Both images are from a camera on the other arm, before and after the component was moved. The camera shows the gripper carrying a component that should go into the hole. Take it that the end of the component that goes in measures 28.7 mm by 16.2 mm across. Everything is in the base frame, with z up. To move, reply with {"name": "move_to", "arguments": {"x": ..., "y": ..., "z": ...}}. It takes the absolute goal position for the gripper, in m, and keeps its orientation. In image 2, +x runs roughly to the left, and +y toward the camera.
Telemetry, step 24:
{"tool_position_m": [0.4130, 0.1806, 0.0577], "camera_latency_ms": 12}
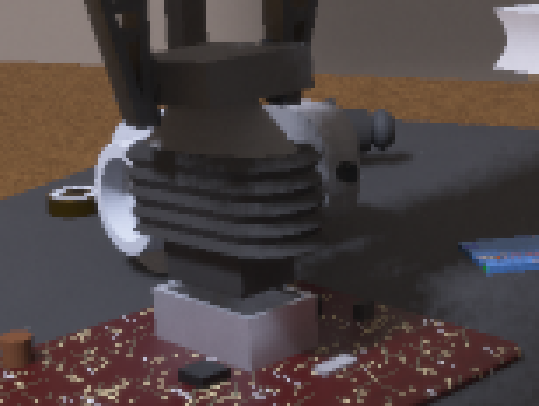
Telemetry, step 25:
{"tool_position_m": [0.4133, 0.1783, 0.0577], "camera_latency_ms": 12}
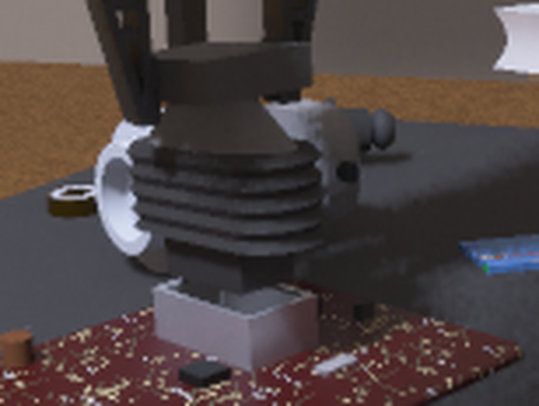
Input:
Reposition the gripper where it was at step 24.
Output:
{"name": "move_to", "arguments": {"x": 0.4130, "y": 0.1806, "z": 0.0577}}
